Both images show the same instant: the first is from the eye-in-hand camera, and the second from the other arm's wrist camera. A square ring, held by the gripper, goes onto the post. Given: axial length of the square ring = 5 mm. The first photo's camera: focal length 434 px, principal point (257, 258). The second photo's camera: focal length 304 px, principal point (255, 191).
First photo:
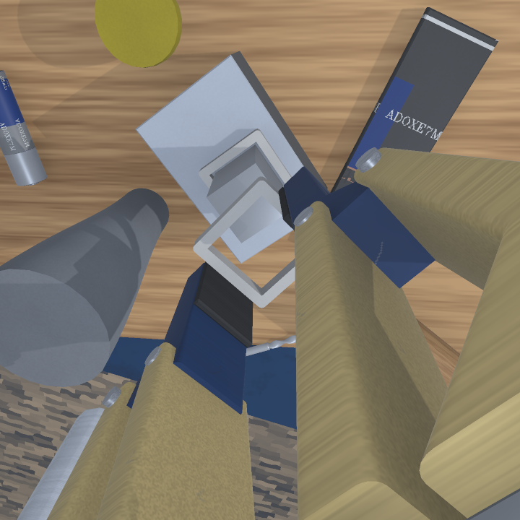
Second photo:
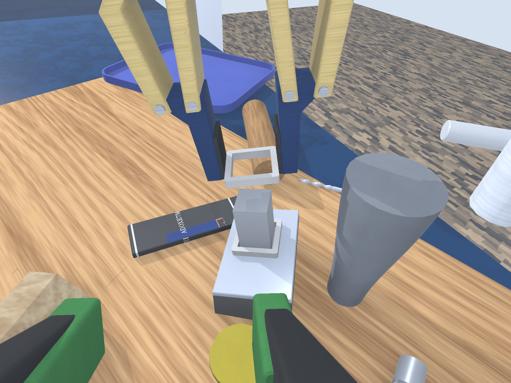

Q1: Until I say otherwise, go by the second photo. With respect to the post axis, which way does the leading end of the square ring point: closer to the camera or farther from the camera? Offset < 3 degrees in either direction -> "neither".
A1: neither
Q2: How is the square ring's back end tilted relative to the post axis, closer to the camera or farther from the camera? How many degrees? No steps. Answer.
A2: Farther, 0.3 degrees
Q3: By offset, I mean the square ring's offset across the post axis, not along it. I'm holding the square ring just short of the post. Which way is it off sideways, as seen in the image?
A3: Right.
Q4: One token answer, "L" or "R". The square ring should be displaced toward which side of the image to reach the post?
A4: L
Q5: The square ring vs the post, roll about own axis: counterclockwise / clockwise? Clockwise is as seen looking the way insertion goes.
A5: Counterclockwise
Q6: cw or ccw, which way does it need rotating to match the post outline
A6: cw
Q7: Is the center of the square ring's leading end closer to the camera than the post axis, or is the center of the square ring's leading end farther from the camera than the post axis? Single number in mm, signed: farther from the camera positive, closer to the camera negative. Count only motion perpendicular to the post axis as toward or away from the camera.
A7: 7.6
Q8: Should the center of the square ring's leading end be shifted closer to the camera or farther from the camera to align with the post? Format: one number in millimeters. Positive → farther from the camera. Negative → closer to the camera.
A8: -7.6
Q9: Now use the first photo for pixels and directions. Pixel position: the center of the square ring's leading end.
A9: (261, 241)
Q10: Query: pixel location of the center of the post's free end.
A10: (248, 204)
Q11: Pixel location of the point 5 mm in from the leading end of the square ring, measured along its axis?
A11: (261, 248)
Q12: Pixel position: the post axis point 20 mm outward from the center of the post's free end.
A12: (247, 224)
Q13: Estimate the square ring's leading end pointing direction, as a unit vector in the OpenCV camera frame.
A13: [-0.02, -0.40, 0.92]
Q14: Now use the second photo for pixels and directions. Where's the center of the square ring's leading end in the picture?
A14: (252, 169)
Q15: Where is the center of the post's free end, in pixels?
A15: (252, 199)
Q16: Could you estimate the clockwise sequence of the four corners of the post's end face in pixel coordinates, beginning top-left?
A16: (239, 188), (271, 189), (266, 212), (232, 211)
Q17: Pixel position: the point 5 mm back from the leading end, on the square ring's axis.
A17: (251, 162)
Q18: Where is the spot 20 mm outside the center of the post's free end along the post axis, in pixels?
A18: (248, 173)
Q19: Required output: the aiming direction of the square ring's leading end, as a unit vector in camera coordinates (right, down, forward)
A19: [0.11, 0.75, 0.65]
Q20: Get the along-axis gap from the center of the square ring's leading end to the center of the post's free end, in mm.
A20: 16.4 mm
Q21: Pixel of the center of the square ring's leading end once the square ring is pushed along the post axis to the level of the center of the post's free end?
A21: (255, 190)
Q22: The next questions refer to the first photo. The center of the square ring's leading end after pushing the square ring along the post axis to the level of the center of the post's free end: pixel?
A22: (260, 224)
